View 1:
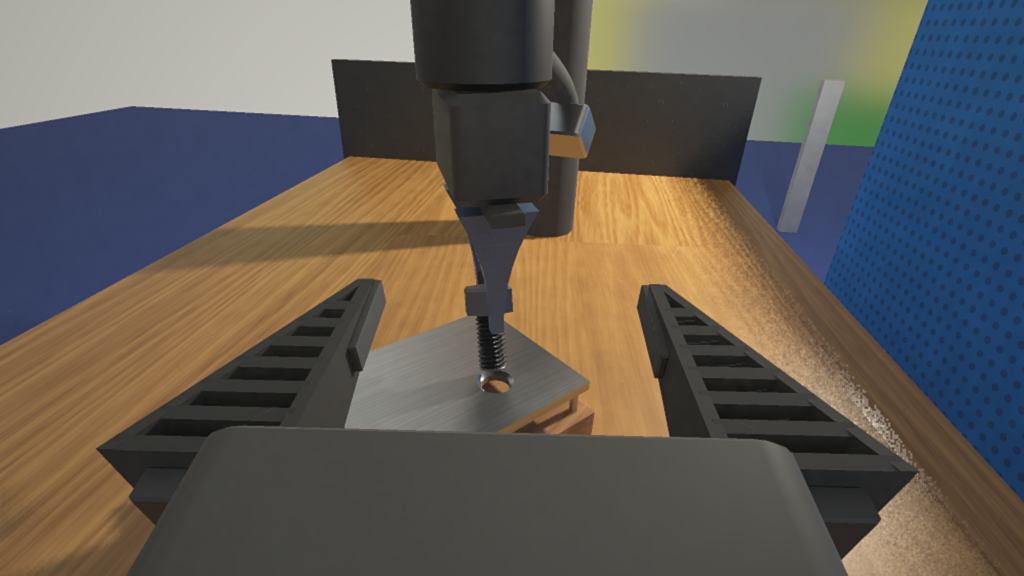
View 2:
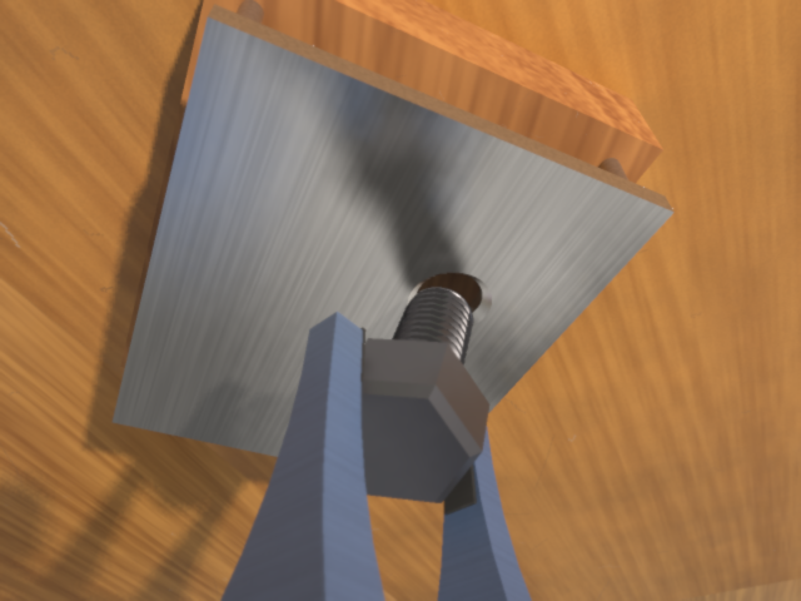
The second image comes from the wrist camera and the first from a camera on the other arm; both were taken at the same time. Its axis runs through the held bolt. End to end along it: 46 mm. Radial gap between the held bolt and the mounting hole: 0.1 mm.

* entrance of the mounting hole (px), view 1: (495, 381)
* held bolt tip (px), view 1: (493, 367)
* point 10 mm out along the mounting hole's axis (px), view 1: (495, 366)
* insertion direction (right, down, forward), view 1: [-0.03, 0.88, 0.47]
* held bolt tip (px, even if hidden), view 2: (439, 316)
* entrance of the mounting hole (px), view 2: (449, 303)
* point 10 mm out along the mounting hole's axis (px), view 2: (453, 334)
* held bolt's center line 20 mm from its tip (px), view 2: (423, 364)
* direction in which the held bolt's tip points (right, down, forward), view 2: [0.22, -0.46, 0.86]
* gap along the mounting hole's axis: 6.6 mm
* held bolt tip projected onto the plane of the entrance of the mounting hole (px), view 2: (437, 296)
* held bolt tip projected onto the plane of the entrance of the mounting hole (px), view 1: (493, 377)
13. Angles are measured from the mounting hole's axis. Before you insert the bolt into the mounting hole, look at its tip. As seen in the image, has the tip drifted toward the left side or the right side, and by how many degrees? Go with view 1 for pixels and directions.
The right side, 5 degrees
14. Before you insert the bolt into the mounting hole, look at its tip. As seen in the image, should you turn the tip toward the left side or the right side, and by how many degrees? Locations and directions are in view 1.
The left side, 5 degrees
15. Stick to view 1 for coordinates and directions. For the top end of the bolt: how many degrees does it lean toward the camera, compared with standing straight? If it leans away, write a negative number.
-21°
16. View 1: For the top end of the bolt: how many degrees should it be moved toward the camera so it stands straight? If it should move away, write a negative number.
+21°
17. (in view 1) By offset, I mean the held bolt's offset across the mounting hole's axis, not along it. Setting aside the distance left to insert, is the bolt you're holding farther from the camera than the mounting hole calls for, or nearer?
Farther
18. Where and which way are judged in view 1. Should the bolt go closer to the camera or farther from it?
Closer
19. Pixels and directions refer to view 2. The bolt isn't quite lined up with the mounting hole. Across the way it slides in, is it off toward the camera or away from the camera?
toward
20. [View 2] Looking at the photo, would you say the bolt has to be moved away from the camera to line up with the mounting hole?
Yes
